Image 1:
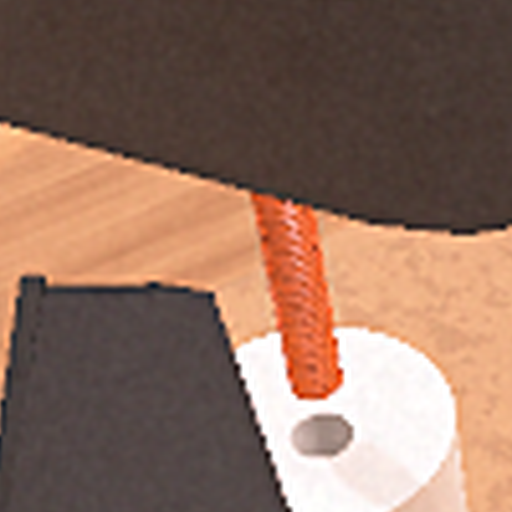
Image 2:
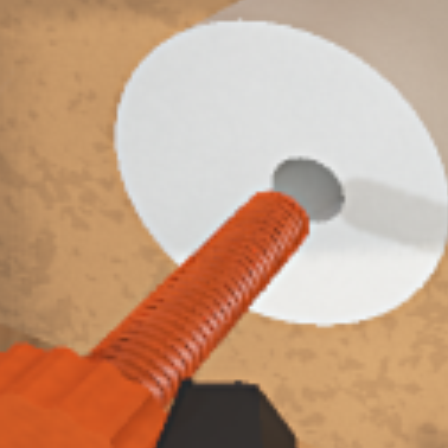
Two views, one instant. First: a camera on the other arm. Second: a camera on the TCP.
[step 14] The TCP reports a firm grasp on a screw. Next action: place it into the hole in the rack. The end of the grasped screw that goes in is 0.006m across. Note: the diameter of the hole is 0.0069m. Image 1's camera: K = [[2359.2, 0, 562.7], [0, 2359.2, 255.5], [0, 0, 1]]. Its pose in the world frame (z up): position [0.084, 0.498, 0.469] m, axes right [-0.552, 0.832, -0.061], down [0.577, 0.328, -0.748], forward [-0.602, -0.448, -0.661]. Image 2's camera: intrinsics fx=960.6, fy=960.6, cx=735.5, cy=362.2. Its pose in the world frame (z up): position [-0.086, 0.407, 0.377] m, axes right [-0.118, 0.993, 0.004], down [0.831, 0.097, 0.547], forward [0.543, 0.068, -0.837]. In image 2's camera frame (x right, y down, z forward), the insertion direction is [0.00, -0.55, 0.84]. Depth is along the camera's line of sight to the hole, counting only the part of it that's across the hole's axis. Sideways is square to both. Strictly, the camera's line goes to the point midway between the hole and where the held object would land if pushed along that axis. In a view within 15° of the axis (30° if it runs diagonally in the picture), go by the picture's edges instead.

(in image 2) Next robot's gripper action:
It's lined up and straight, so slide it straight in.
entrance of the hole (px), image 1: (322, 435)
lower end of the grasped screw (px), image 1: (316, 383)
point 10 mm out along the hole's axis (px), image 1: (309, 368)
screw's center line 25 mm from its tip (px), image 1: (283, 202)
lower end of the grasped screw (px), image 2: (278, 219)
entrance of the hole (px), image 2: (308, 190)
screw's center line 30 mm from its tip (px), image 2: (98, 412)
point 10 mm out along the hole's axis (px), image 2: (267, 235)
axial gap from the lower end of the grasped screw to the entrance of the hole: 7.6 mm
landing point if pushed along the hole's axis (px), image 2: (308, 186)
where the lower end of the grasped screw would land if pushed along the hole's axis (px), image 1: (325, 433)
